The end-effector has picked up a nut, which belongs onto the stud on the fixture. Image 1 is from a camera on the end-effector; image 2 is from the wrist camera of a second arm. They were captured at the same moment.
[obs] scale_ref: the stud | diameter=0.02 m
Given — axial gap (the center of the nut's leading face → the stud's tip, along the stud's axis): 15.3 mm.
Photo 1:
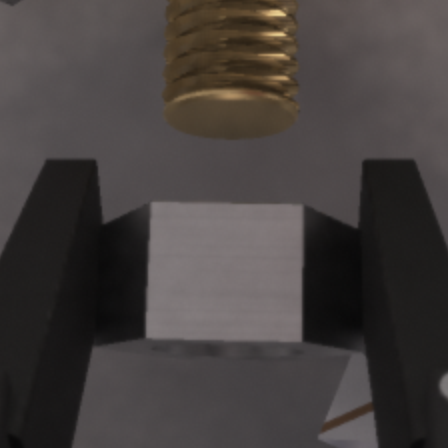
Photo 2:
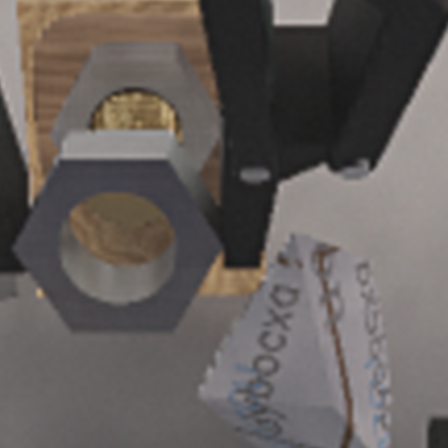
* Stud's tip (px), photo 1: [230, 120]
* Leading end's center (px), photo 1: [230, 228]
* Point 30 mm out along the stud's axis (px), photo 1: [228, 333]
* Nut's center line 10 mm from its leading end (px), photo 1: [229, 300]
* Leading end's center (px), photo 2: [125, 214]
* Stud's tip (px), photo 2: [128, 181]
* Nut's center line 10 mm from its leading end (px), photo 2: [121, 234]
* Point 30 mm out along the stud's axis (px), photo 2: [119, 237]
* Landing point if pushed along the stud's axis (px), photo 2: [129, 187]
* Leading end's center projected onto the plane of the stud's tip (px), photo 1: [231, 123]
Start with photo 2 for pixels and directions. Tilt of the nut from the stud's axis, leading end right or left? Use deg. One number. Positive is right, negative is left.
1
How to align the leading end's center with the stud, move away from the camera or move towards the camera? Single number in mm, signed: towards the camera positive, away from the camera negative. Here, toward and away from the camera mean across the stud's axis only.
1
